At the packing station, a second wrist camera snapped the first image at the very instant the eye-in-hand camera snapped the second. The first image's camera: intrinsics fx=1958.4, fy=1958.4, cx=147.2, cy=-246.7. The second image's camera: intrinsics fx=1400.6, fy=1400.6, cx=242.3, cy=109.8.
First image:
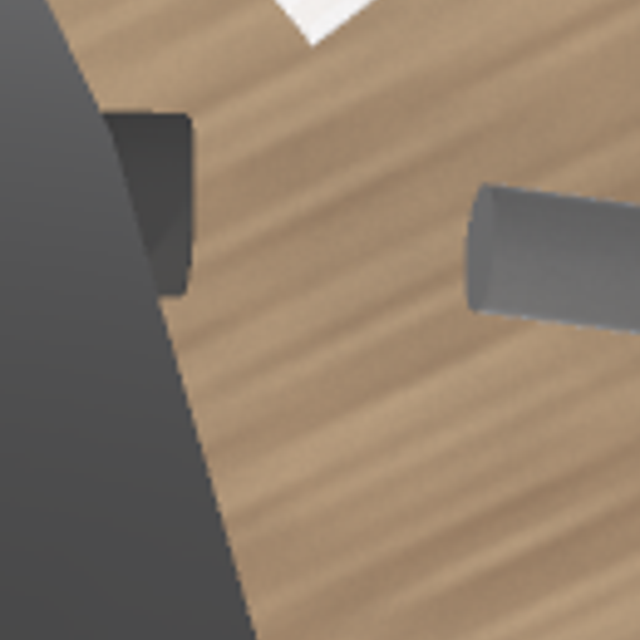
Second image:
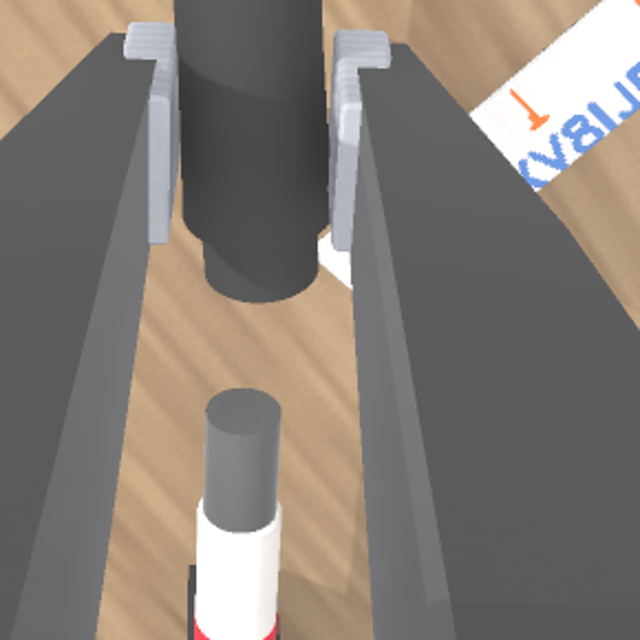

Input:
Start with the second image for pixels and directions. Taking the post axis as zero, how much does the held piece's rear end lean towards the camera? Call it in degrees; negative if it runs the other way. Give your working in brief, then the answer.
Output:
If it were straight, the held piece would be seen about 58° from end-on
It's seen about 55° from end-on
Its rear end leans 58 - 55 = 3° towards the camera, so its leading end points away from the camera
Final answer: +3
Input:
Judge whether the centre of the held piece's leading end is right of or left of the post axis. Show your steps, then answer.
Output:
Leading end at (261, 270), post at (243, 411)
Gap along the axis ≈ 26.4 mm
Pushed straight on, it lands at (254, 427)
Its miss has a component of 12.1 px right
Scale that way ≈ 6.92 px/mm
Offset = 12.1 / 6.92 = 1.7 mm
Final answer: Right
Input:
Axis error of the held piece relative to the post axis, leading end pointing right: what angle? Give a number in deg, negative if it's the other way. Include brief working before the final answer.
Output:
Leading end at (261, 270)
30 mm back along its center line: (251, 72)
If it were straight, that would be at (270, 67)
The difference has a component of 18.9 px left
At about 7.97 px/mm, that's 18.9 / 7.97 = 2.4 mm
Its rear end leans asin(2.4 / 30) = 5° that way, so its leading end points right
Final answer: +5
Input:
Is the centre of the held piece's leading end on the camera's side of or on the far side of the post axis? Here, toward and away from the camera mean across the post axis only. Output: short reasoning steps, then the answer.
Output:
The second image: leading end at (261, 270), post at (243, 411)
The first image: leading end at (186, 205), post at (479, 247)
Let g be the gap along the axis, d the offset away from the second image's camera, and s the offset to the right in the second image
s ≈ 1.7 mm
In the second image it looks 18.7 mm out along the axis: 0.79 g + 0.61 d = 18.7
In the first image it looks 24.8 mm out along the axis: 0.97 g + 0.2 d - 0.09 s = 24.8
Solving: g = 26.5 mm, d = -3.6 mm
Final answer: Camera's side
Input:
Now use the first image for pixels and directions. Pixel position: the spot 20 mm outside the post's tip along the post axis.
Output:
(254, 216)
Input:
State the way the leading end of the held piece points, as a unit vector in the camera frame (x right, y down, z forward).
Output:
[1.00, 0.05, 0.07]
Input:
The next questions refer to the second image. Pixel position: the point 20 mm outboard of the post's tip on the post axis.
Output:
(247, 295)
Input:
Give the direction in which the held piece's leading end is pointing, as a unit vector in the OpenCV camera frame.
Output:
[0.05, 0.88, 0.47]
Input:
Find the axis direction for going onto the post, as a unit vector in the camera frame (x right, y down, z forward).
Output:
[-0.03, 0.90, 0.43]
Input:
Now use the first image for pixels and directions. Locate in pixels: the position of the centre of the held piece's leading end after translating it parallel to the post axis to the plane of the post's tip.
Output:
(490, 246)
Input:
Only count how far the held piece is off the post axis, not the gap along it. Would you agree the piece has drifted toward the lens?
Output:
Yes
